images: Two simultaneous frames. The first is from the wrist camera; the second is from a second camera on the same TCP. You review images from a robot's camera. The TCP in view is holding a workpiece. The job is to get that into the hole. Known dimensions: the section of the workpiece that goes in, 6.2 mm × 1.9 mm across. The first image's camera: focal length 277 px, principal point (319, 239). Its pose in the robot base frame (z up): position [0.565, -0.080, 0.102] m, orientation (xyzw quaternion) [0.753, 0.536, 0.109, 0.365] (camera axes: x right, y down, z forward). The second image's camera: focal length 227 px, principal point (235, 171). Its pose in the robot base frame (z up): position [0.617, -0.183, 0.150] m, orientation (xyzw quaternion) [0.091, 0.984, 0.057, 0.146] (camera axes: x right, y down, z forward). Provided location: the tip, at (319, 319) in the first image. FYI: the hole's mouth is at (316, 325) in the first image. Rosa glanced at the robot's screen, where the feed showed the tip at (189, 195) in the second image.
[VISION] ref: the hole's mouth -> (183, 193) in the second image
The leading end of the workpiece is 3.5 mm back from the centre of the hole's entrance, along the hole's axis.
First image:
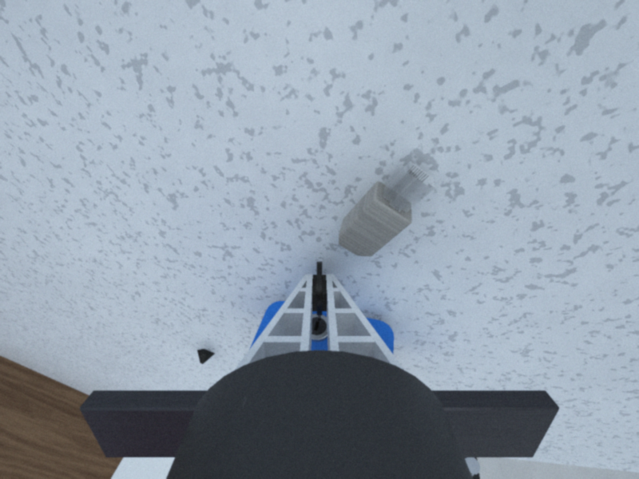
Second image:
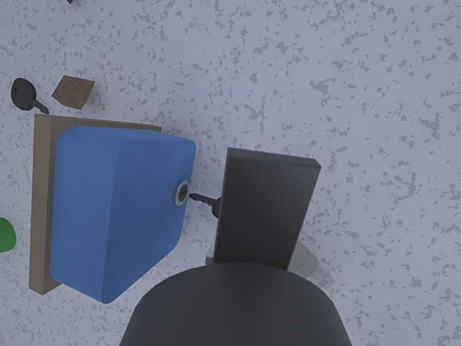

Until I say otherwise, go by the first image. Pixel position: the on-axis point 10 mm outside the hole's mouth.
(316, 317)

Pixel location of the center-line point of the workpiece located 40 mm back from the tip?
(319, 278)

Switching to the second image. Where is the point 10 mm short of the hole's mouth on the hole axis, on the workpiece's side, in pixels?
(196, 197)

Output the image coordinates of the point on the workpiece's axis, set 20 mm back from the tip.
(216, 203)

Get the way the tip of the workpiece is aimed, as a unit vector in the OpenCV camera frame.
[-0.94, -0.25, 0.24]

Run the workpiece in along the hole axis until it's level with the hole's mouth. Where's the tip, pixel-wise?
(184, 193)

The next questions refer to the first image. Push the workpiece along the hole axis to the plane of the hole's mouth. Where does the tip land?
(319, 322)

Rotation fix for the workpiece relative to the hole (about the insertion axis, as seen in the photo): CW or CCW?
CW

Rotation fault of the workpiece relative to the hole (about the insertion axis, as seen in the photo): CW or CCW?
CCW

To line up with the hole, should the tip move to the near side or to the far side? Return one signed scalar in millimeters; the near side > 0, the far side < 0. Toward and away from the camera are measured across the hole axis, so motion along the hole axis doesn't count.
+2.2
